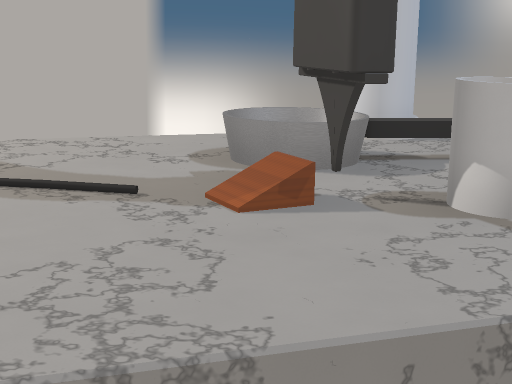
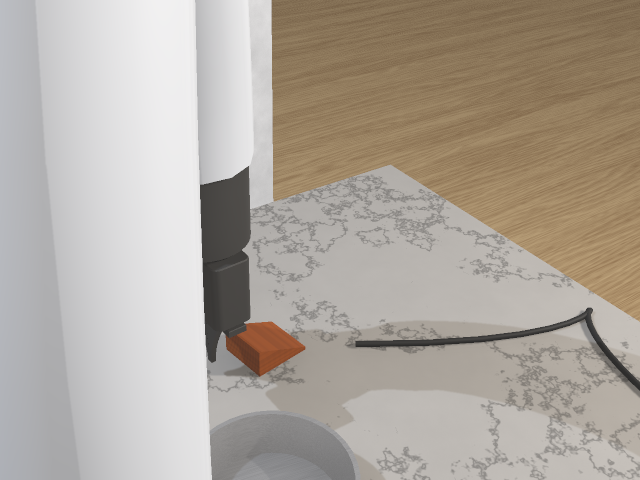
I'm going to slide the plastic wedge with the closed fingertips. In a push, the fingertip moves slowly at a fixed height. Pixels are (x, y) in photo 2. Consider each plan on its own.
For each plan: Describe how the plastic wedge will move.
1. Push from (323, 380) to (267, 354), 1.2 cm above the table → It slides, and turns clockwise by about 10° (seen from above).
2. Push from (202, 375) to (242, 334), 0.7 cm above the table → It slides, and turns clockwise by about 30° (seen from above).
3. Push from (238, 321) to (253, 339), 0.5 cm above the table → It slides along with almost no turn.
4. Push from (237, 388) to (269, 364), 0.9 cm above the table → It slides, and turns counterclockwise by about 15° (seen from above).
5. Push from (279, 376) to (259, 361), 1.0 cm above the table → It slides, and turns clockwise by about 15° (seen from above).
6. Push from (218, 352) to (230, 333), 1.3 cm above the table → It slides, and turns clockwise by about 15° (seen from above).
